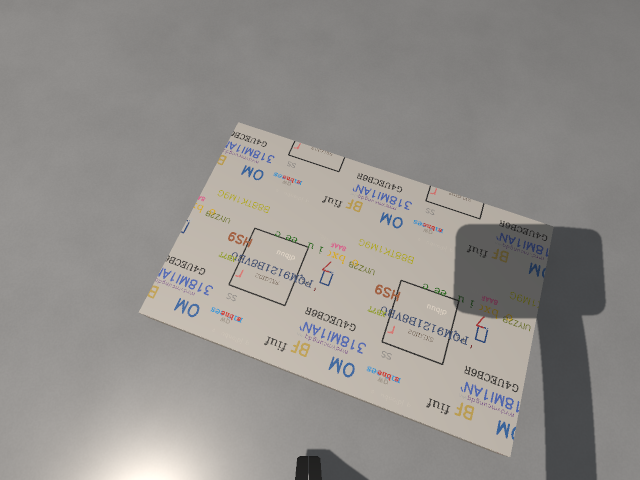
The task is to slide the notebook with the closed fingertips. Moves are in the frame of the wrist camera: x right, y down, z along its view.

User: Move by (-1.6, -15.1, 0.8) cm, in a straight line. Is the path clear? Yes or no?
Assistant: Yes

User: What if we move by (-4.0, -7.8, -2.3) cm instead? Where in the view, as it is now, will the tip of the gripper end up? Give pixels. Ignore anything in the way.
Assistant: (178, 248)
